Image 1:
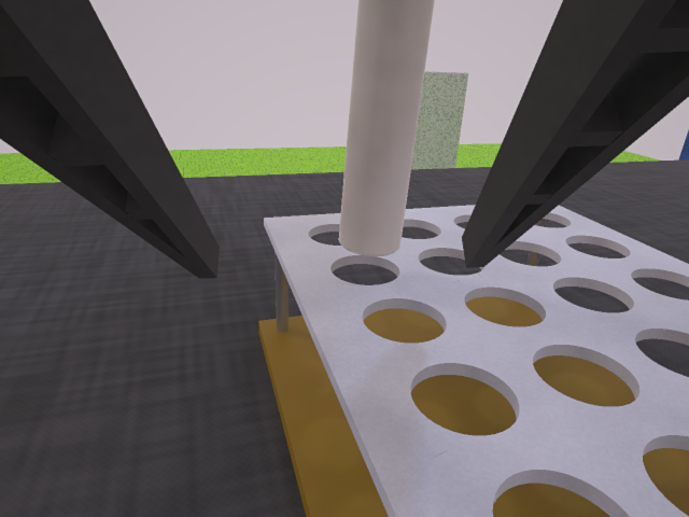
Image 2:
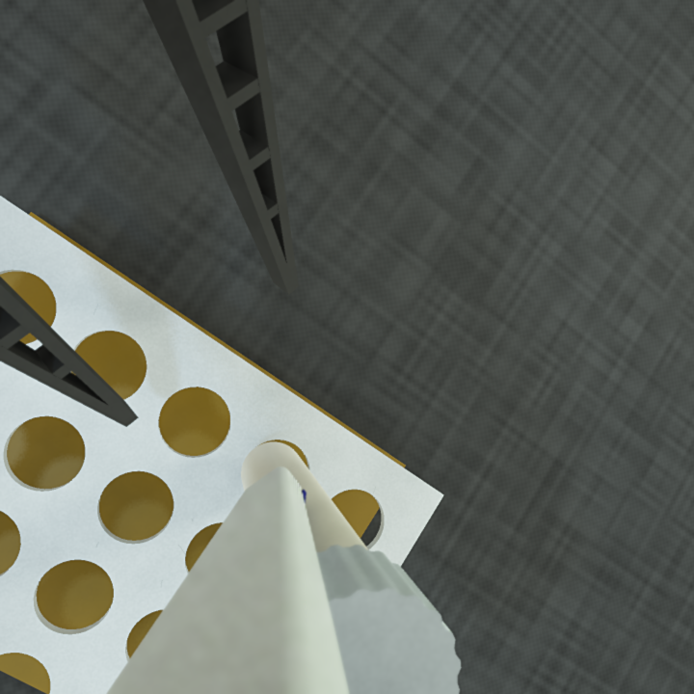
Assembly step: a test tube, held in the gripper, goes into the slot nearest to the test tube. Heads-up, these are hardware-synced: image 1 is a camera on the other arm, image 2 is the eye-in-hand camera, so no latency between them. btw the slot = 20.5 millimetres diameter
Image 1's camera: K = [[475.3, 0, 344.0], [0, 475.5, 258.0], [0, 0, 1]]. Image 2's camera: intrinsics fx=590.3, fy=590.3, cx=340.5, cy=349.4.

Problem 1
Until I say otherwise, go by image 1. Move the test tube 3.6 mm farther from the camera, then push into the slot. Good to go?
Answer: Not yet. Tilt the test tube's rear end 2.2° left, pivoting on its tip. Then make that move, and guide it straight in.
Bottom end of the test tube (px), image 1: (369, 245)
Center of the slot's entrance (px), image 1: (365, 269)
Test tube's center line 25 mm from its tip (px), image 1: (378, 156)
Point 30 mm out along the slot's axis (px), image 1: (371, 169)
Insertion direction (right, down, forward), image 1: [-0.04, 0.91, 0.41]
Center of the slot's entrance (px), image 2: (276, 473)
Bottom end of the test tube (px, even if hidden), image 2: (271, 471)
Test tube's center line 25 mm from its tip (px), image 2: (282, 495)
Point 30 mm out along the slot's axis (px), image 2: (293, 497)
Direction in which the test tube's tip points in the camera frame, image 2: [-0.22, -0.03, 0.98]
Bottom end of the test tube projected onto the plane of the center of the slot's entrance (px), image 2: (267, 465)
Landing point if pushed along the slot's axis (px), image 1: (367, 274)
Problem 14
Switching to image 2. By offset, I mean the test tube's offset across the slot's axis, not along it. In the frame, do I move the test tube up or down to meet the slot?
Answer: down
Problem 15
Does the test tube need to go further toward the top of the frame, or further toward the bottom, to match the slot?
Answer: Further toward the bottom
